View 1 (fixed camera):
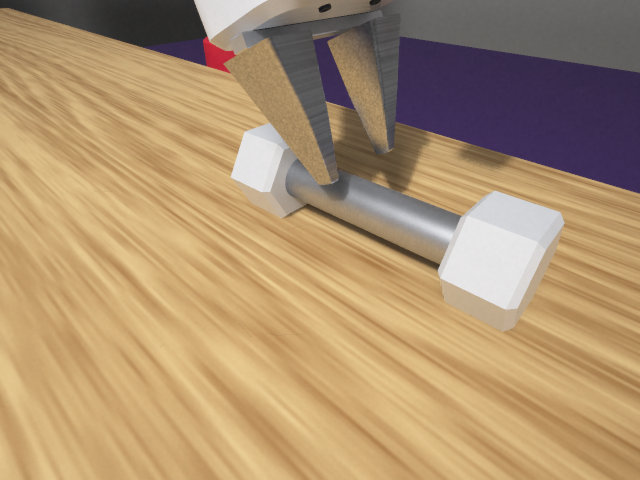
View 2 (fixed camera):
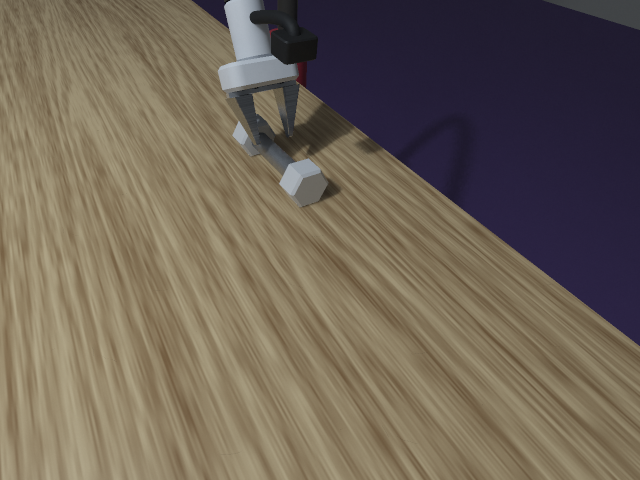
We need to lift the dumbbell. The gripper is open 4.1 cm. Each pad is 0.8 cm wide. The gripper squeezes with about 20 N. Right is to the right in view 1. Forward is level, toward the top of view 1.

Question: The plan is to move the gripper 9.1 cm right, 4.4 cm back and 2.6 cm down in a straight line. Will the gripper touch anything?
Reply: Yes
